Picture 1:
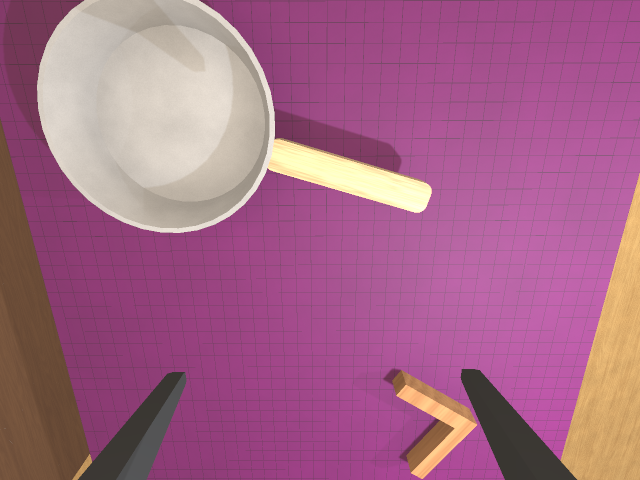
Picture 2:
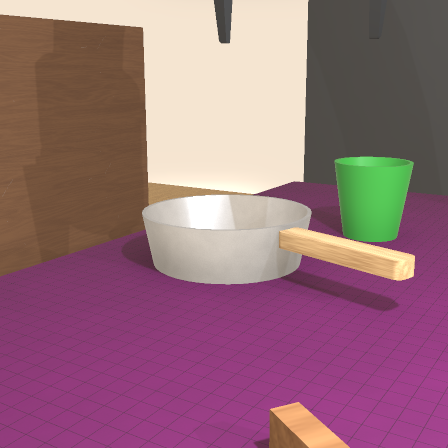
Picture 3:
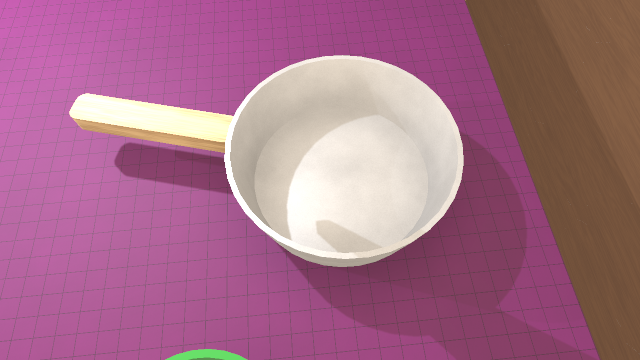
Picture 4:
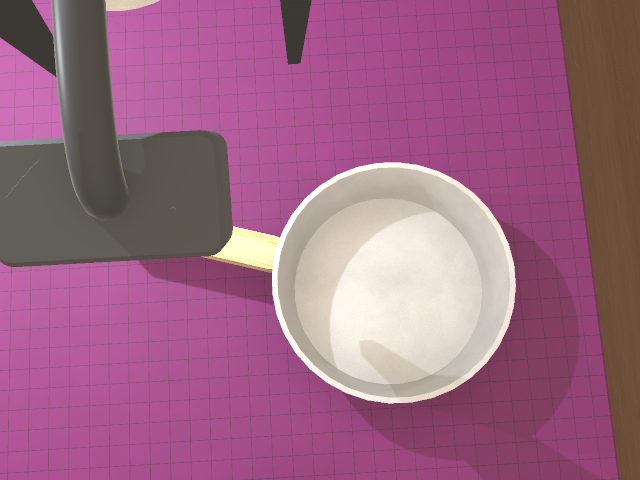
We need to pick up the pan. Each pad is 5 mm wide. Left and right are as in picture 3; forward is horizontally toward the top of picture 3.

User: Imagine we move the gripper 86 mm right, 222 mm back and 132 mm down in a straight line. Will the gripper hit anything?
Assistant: Yes.
